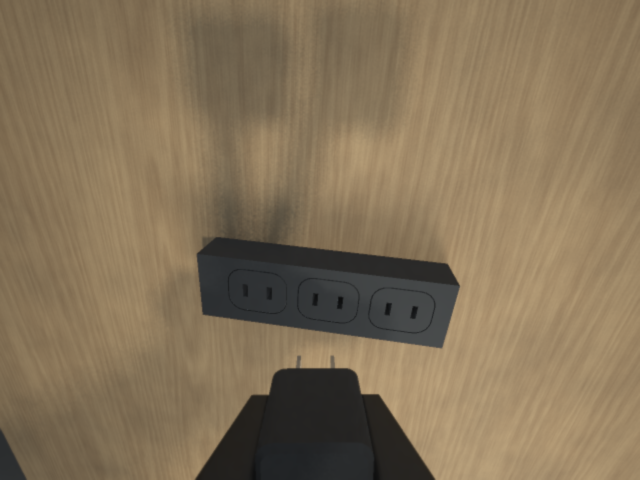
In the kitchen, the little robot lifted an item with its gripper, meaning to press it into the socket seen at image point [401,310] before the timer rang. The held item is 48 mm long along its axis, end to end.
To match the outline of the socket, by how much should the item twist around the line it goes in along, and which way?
Clockwise, 5°.
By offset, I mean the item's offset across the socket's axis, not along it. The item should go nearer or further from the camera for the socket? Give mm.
Further, 3.2 mm.
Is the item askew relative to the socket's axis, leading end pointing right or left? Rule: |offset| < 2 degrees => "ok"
left
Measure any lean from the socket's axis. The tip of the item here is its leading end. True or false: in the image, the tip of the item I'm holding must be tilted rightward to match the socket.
True
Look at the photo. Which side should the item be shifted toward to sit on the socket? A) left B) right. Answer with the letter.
B
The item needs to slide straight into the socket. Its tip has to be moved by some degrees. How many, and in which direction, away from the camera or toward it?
10 degrees, toward the camera.
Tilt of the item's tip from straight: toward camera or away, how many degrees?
Away, 10°
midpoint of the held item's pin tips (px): [315, 362]
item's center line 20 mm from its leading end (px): [315, 399]
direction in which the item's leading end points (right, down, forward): [-0.01, -0.22, 0.98]
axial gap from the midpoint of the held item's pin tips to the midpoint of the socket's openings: 39.9 mm
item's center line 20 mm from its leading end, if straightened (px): [307, 407]
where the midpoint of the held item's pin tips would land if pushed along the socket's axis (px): [326, 303]
